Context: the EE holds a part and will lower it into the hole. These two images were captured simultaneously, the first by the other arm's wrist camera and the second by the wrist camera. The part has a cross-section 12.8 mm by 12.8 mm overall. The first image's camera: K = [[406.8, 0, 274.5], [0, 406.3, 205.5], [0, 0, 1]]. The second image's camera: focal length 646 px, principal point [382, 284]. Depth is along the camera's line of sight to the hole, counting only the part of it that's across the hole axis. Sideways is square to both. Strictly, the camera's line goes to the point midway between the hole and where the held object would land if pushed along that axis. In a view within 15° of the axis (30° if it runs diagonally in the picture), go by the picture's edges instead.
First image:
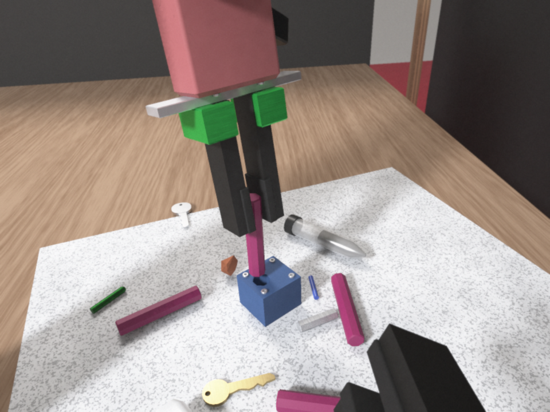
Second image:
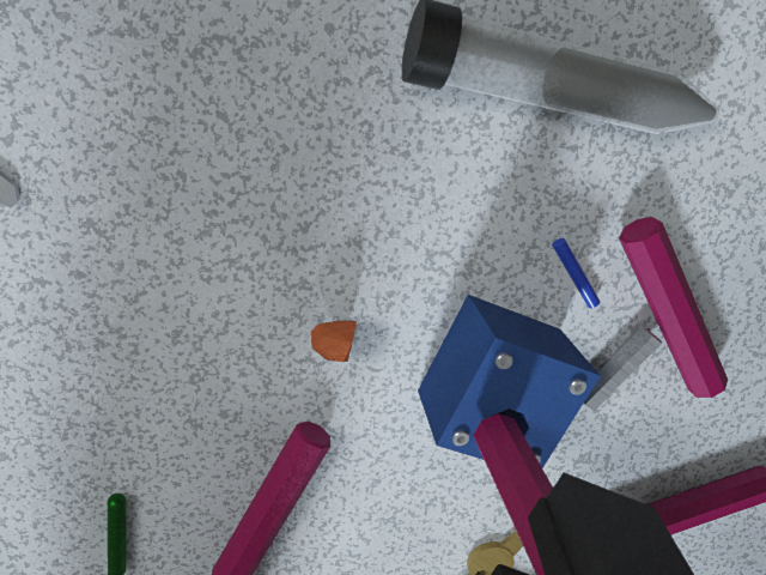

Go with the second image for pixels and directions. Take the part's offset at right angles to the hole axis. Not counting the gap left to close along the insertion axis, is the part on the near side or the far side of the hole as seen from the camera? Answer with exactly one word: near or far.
near
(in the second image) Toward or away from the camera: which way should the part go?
Away from the camera
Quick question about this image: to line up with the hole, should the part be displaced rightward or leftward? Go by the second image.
It should be displaced rightward.
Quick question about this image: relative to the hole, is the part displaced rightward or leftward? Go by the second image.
It's displaced leftward.
